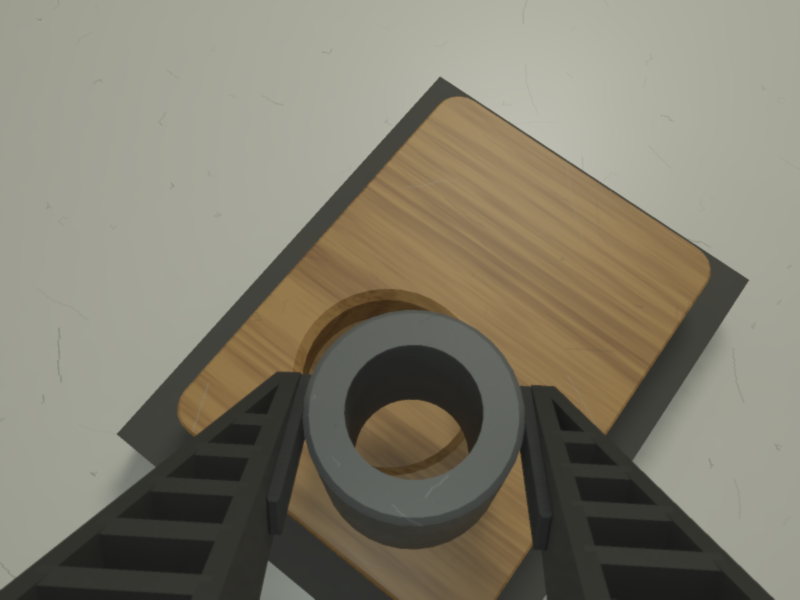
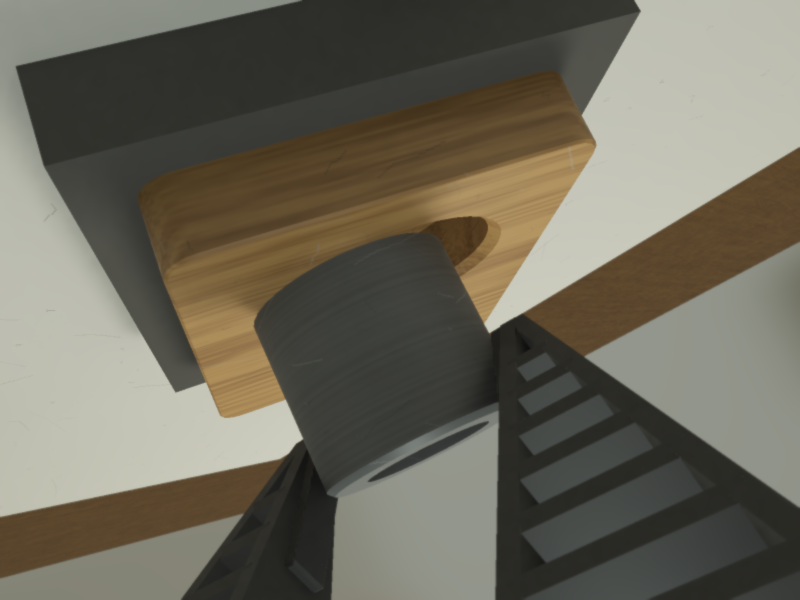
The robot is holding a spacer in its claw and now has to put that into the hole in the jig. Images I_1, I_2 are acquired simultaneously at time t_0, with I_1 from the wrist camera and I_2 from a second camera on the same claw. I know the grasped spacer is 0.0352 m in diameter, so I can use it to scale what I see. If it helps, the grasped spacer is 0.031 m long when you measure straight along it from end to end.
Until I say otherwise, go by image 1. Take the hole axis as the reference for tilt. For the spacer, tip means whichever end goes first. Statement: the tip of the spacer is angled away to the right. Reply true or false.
true

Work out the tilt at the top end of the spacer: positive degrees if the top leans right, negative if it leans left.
-3°

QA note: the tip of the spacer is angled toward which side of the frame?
Right

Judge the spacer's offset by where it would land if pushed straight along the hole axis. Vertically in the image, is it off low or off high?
Low

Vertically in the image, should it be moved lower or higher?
Higher

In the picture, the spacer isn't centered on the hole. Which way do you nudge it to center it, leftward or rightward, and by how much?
Leftward, 4 mm

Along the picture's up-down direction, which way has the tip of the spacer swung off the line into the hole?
Downward
